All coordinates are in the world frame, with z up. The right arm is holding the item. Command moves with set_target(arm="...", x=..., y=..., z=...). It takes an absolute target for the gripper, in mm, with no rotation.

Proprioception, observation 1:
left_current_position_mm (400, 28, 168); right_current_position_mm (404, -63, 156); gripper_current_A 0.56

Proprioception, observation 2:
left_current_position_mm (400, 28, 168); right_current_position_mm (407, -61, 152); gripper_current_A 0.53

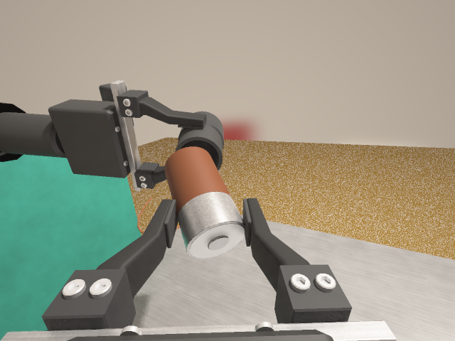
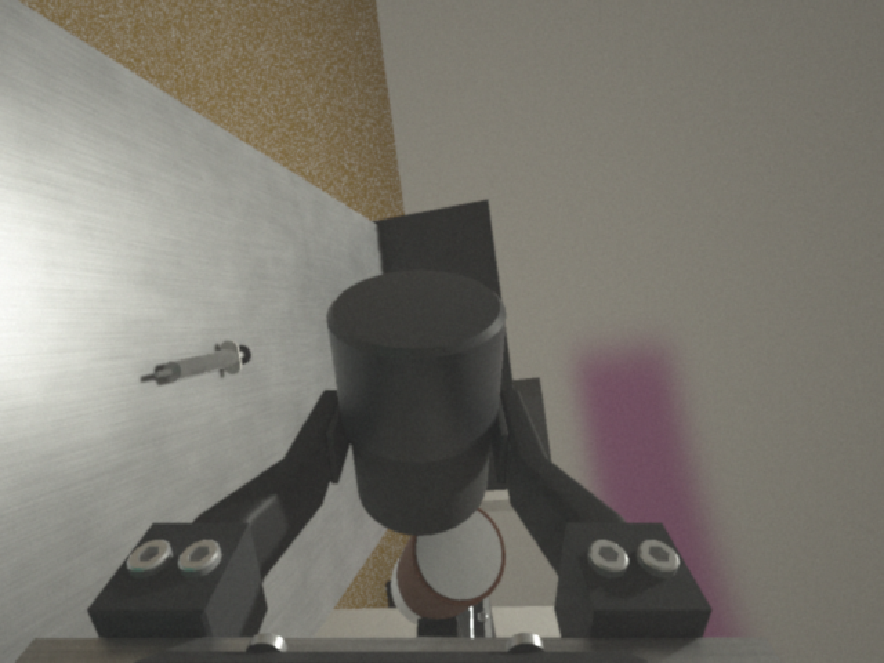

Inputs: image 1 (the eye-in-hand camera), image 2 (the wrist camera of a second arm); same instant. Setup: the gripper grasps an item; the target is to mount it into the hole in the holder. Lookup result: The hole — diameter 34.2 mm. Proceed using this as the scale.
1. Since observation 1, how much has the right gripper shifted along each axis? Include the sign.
(3, 2, -4)

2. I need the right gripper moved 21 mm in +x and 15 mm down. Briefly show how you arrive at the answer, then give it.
Now at (407, -61, 152)
Move by (21, 0, -15)
x: 407 + 21 = 428
y: -61 + 0 = -61
z: 152 - 15 = 137
So: set_target(arm="right", x=428, y=-61, z=137)

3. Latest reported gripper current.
0.53 A
